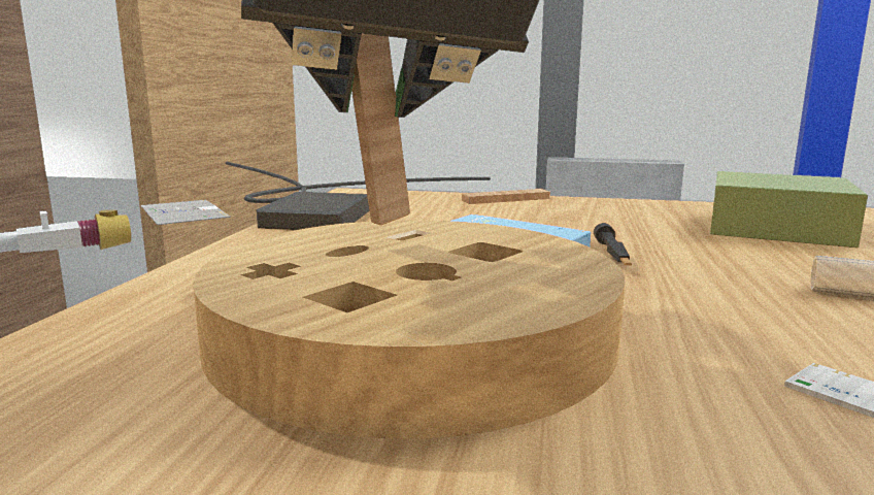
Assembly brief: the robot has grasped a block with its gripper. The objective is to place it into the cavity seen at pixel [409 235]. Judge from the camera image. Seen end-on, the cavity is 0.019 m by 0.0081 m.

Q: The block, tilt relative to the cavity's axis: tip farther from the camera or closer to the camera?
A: Farther
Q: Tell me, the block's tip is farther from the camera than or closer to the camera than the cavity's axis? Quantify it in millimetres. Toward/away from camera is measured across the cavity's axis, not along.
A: Closer, 21.1 mm
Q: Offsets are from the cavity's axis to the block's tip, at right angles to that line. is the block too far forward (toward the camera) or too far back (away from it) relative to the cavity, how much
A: too far forward, 21.1 mm
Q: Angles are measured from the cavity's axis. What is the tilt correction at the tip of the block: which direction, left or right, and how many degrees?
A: Left, 6°
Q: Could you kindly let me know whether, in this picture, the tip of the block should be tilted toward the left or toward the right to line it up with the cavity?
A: The tip should be tilted toward the left.
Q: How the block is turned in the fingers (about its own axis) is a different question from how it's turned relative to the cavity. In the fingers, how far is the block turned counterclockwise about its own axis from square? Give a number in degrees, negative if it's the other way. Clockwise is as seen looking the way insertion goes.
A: +28
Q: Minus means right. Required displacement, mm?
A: -8.6 mm
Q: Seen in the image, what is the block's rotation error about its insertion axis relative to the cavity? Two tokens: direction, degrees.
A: clockwise 7
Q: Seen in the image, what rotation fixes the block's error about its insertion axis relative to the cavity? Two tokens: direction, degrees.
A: anticlockwise 7
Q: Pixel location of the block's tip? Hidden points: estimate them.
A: (391, 219)
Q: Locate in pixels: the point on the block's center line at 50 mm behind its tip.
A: (376, 110)
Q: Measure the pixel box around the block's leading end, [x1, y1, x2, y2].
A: [374, 213, 407, 225]
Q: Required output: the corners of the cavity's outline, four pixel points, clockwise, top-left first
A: (390, 237), (416, 230), (427, 233), (402, 239)
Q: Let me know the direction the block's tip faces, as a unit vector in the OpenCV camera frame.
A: [0.10, 0.93, 0.36]
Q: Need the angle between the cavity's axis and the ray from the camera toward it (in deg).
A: 76 deg
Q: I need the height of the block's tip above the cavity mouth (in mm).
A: 12.7 mm
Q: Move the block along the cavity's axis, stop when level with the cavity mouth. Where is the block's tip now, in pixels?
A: (391, 245)
